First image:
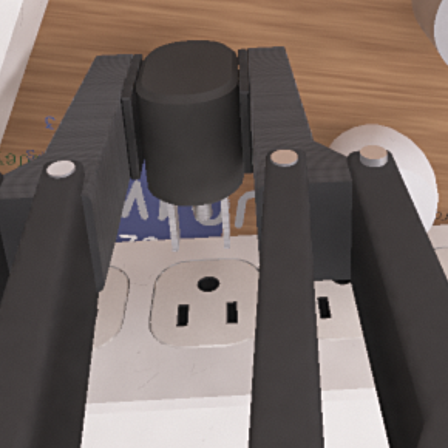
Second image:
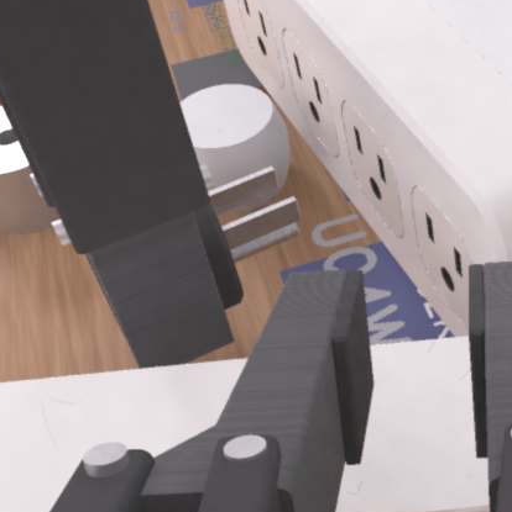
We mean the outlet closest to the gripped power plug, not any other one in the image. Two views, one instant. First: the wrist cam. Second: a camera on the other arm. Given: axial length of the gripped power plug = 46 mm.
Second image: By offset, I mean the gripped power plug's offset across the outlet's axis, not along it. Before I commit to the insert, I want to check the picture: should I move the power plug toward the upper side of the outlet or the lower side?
Move it toward the upper side in the picture.
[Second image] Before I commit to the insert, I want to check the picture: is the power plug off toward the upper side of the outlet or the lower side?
It's off toward the lower side in the picture.
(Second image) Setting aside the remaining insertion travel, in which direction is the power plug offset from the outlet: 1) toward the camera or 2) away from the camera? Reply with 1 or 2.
2
